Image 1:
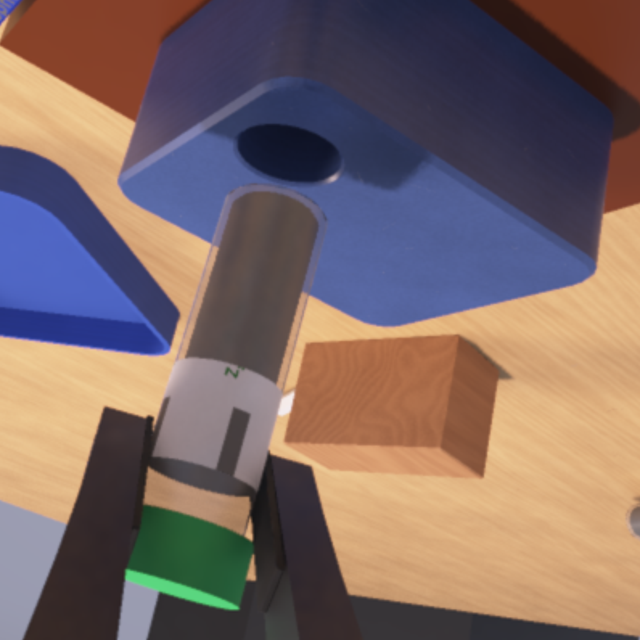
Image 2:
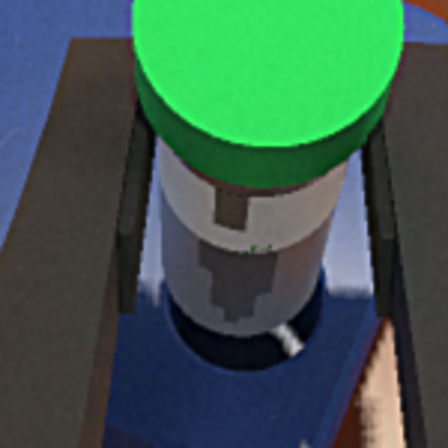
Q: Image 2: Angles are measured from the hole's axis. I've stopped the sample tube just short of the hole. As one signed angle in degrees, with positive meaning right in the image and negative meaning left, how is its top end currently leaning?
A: 2°
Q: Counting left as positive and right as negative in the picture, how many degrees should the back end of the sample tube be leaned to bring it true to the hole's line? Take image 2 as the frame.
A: 2°
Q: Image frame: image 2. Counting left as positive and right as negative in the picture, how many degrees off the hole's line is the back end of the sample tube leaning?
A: -2°
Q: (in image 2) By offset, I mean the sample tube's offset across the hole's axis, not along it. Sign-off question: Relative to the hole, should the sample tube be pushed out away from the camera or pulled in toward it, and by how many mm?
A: In toward the camera, 1.1 mm
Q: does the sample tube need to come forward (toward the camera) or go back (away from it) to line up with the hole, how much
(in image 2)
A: forward, 1.1 mm
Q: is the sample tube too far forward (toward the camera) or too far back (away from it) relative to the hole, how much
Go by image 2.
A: too far back, 1.1 mm
